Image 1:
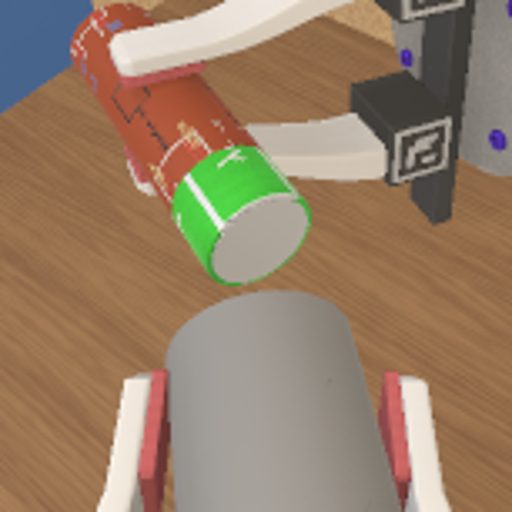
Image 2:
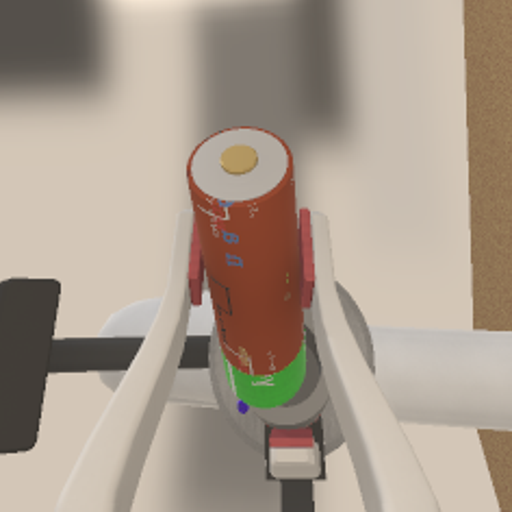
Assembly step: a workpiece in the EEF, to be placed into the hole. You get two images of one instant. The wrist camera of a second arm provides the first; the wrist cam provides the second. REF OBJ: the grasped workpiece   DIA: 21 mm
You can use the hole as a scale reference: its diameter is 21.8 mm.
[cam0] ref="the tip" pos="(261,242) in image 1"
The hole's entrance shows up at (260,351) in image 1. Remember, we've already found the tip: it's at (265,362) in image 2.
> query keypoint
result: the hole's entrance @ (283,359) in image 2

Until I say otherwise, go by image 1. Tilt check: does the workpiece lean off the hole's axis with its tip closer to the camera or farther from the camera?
Farther
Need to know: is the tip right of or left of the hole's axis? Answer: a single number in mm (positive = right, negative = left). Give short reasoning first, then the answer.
Tip at (261,242), hole at (260,351)
Gap along the axis ≈ 18.9 mm
Pushed straight in, it lands at (279,332)
Its miss has a component of 22.1 px right
Scale that way ≈ 6.39 px/mm
Offset = 22.1 / 6.39 = 3.5 mm
Final answer: 3.5
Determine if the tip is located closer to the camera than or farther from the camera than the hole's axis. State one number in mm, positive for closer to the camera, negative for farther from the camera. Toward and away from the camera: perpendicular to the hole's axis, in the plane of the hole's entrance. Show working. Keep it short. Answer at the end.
Tip at (261,242), hole at (260,351)
Gap along the axis ≈ 18.9 mm
Pushed straight in, it lands at (279,332)
Its miss has a component of 15.0 px closer to the camera
Scale that way ≈ 3.8 px/mm
Offset = 15.0 / 3.8 = 3.9 mm
Final answer: 3.9
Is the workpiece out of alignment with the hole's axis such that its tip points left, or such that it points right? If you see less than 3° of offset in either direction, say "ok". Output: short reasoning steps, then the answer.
Tip at (261,242)
50 mm back along its center line: (148,88)
If it were straight, that would be at (228,74)
The difference has a component of 80.2 px left
At about 4.61 px/mm, that's 80.2 / 4.61 = 17.4 mm
Its rear end leans asin(17.4 / 50) = 20° that way, so its tip points right
Final answer: Right
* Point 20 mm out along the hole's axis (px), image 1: (243,255)
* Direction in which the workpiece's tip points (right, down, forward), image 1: [0.51, 0.53, -0.68]
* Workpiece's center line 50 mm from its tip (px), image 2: (248,231)
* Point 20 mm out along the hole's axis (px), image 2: (281,347)
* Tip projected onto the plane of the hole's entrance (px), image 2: (269,372)
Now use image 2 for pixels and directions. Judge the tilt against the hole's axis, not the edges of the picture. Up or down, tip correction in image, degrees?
Up 21°
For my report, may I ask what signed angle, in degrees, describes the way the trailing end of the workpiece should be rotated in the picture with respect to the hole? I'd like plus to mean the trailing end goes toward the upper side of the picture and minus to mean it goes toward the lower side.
-21°
